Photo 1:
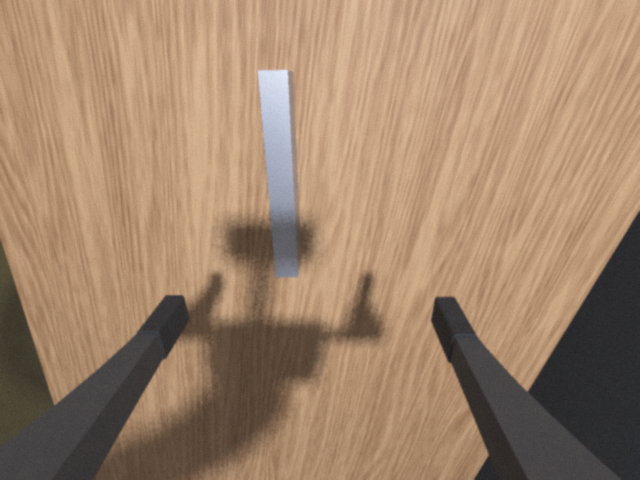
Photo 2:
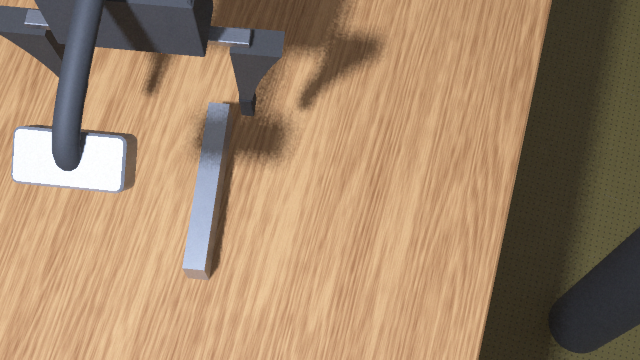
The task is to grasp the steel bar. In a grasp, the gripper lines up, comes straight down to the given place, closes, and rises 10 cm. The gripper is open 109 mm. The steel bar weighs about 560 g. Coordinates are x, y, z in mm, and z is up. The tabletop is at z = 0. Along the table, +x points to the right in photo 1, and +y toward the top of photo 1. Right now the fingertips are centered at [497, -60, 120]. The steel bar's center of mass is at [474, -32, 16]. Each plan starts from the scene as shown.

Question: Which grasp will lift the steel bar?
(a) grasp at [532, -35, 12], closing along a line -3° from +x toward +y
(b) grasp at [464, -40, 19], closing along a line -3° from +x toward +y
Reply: (b)

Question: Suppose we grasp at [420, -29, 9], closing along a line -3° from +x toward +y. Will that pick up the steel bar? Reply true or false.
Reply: false

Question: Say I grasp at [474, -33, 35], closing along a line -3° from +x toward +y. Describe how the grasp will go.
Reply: The fingers miss it, and close on air.

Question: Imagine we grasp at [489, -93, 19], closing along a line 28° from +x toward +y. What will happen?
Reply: It swings in the fingers, since they grip too far from its center of mass.
